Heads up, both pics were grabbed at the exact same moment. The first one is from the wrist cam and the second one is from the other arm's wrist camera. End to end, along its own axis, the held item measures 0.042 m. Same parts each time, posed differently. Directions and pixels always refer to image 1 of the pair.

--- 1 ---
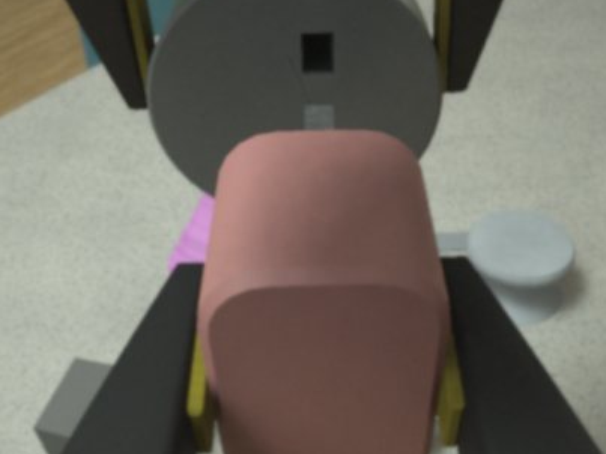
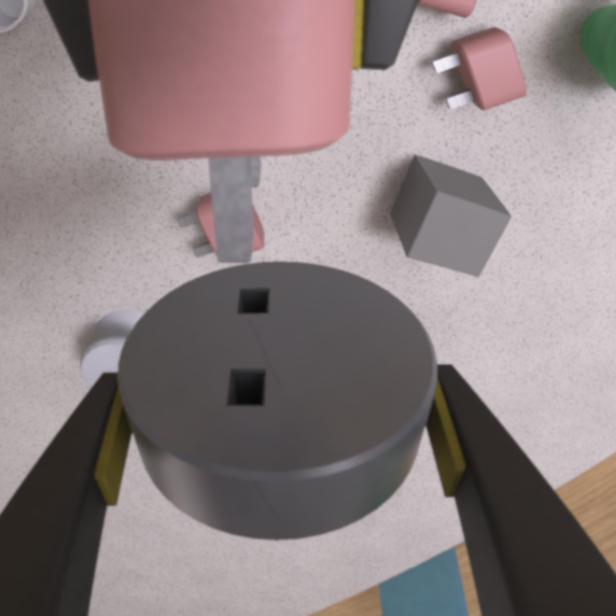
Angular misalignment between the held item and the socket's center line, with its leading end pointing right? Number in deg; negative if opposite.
0.0
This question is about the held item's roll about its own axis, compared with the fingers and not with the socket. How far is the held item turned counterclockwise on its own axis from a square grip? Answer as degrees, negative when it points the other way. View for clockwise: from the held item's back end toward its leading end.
0.0
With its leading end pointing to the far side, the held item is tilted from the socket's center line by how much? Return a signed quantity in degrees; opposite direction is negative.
0.0
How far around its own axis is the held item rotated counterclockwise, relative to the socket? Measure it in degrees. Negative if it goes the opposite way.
0.0
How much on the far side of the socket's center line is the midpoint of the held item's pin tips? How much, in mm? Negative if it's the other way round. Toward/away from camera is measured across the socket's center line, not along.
0.0
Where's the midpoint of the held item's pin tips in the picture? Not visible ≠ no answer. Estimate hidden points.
(320, 184)

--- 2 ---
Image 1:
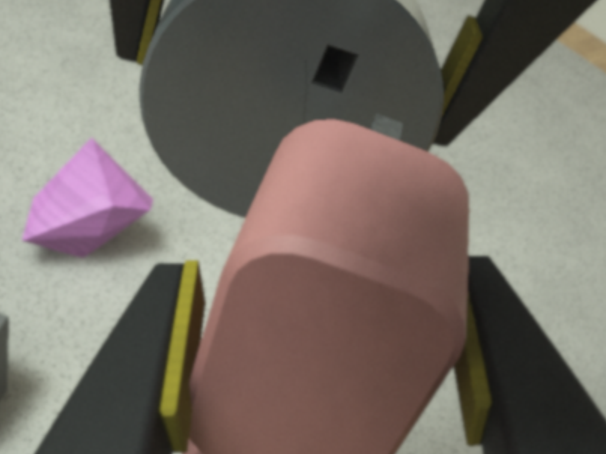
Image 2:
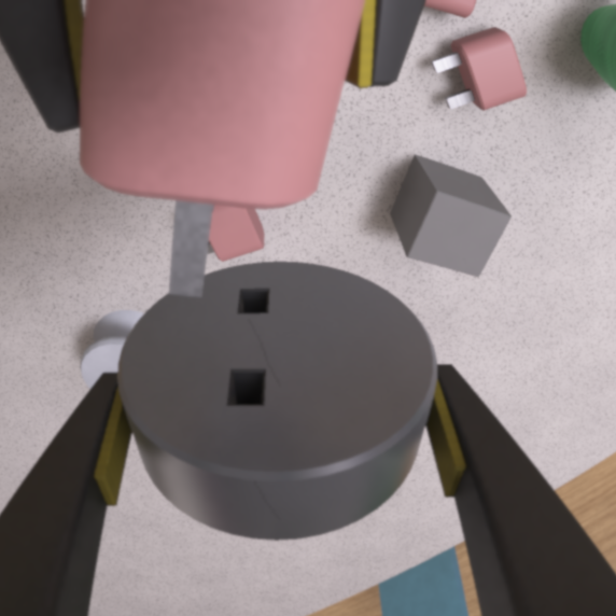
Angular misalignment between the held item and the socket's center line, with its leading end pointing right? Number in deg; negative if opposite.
10.1
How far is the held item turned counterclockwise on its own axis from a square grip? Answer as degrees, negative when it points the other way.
-19.0
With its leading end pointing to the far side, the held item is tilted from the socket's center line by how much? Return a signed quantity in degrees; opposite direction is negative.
5.1
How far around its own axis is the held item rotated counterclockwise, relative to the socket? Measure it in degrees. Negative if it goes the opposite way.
2.8
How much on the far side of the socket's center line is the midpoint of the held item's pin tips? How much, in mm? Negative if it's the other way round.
0.9
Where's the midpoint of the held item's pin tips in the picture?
(357, 193)

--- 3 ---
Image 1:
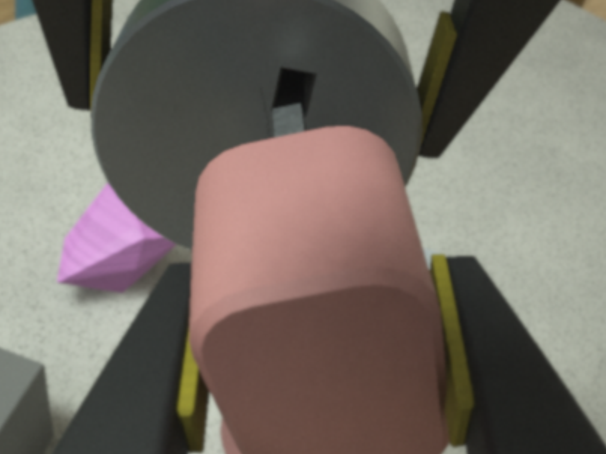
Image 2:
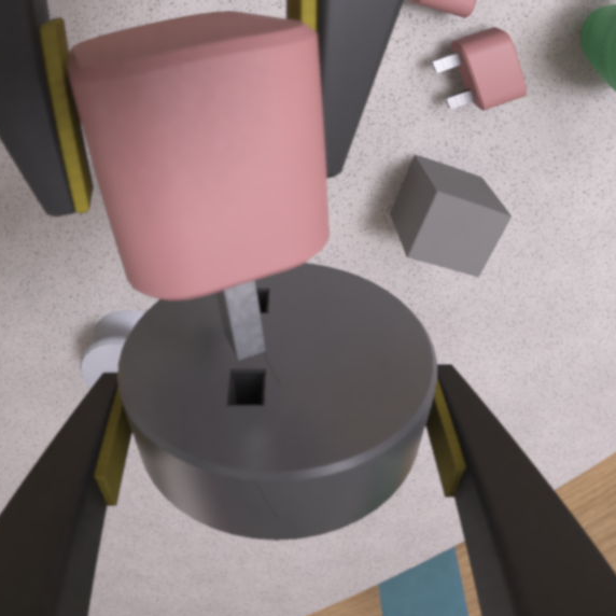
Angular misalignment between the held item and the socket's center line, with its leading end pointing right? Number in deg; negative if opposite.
-4.7
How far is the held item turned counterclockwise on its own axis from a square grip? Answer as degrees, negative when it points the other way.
9.2
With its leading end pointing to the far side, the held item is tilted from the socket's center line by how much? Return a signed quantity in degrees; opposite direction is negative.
-0.5
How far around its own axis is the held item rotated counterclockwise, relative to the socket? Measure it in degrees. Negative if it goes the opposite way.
22.7
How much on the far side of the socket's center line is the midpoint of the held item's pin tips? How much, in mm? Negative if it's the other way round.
0.7
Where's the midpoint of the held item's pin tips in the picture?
(305, 182)

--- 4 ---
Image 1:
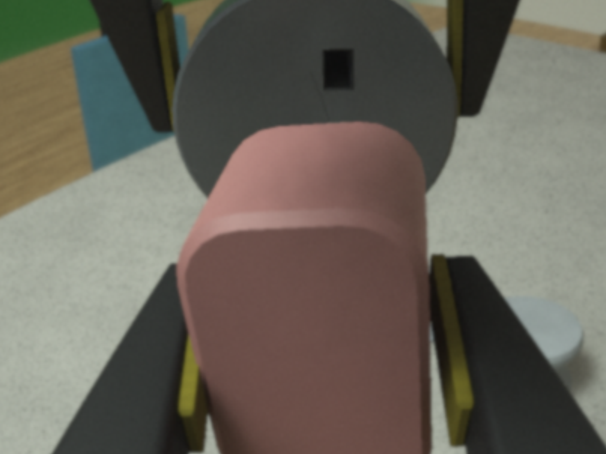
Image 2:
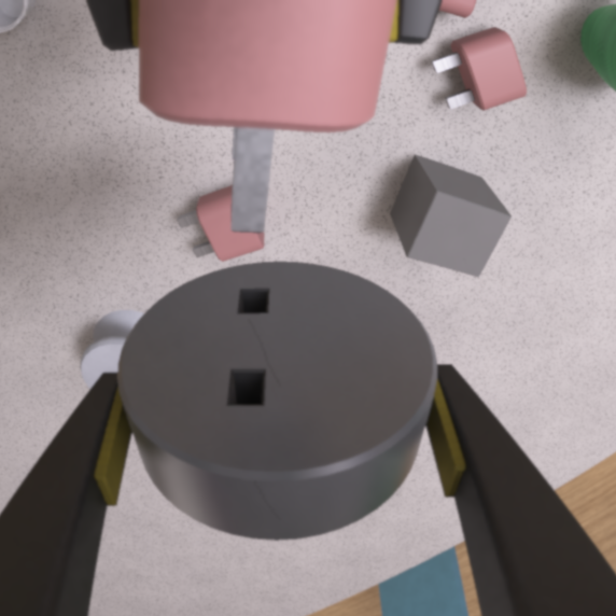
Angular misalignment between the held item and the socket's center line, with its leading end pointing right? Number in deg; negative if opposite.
6.5
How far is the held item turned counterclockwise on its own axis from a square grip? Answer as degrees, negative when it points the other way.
4.5
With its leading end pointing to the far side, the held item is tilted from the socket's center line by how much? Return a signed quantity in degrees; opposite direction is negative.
2.1
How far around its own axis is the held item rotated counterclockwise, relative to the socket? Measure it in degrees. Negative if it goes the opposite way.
4.6
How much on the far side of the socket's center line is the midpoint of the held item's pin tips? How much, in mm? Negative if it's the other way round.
3.1
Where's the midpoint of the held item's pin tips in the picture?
(342, 207)

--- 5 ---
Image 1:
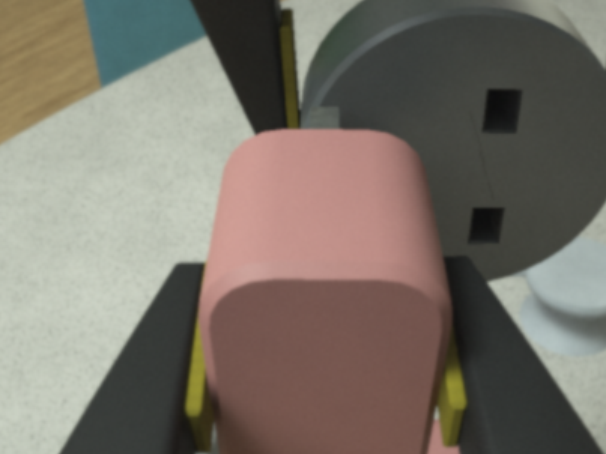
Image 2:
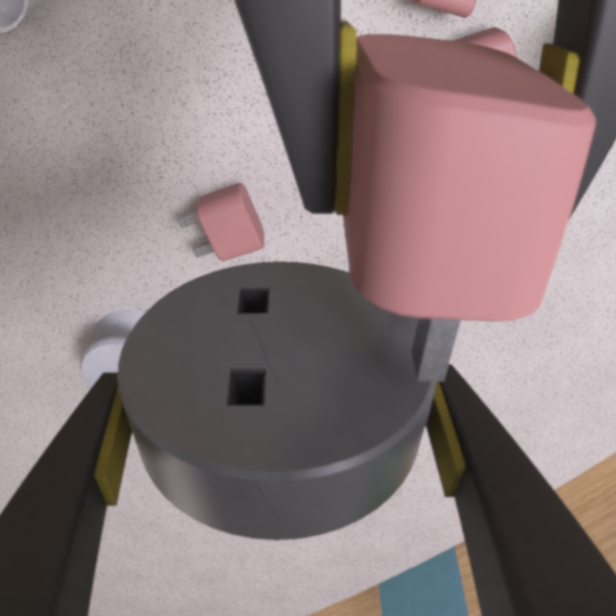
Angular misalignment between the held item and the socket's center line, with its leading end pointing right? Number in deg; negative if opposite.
0.3
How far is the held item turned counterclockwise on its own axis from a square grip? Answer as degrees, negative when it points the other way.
-1.5
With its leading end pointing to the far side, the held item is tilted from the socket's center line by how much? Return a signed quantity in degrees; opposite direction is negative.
0.8
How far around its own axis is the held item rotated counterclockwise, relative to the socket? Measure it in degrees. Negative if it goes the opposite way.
-1.5
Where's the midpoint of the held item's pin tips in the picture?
(323, 186)
